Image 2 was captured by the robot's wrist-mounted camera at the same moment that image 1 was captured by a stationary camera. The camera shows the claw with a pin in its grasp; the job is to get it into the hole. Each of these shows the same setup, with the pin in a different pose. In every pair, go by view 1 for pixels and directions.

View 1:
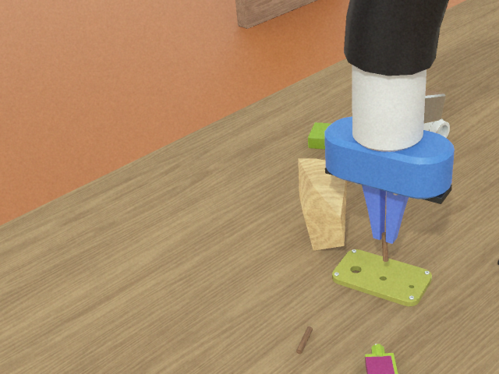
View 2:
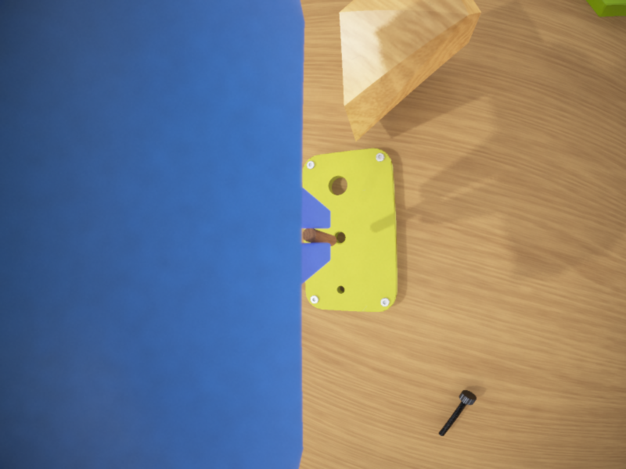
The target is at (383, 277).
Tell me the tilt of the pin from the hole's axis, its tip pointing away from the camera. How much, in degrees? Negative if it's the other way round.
-4

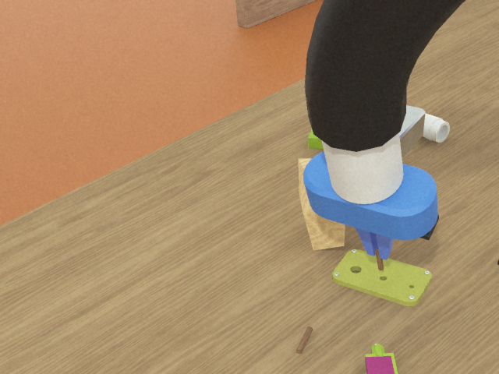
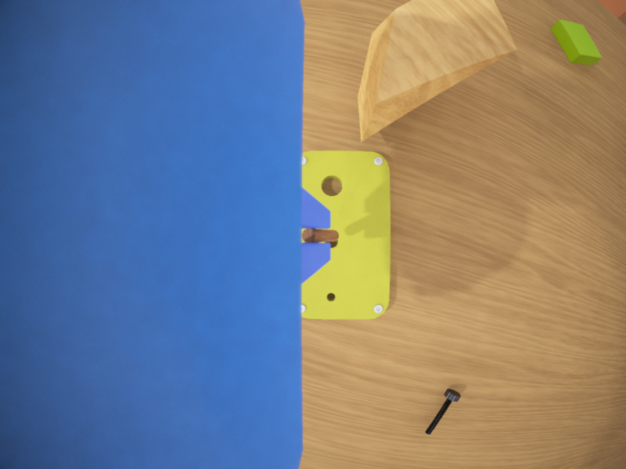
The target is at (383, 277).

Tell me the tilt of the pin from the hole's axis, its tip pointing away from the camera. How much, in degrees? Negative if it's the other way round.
17

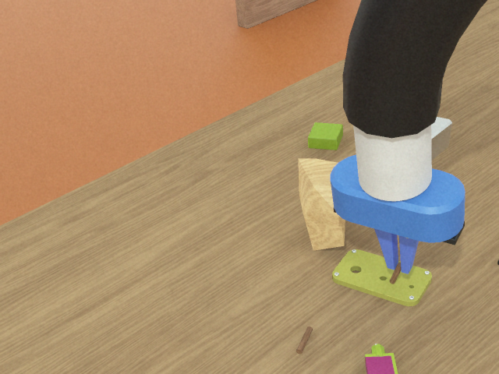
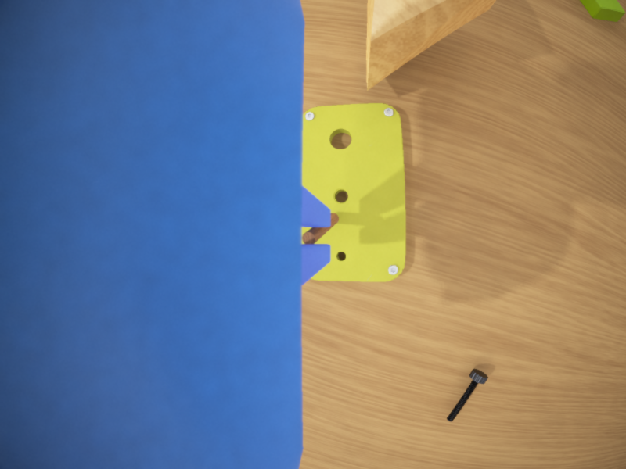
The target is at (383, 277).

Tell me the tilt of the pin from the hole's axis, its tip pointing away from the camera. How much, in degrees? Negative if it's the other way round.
17
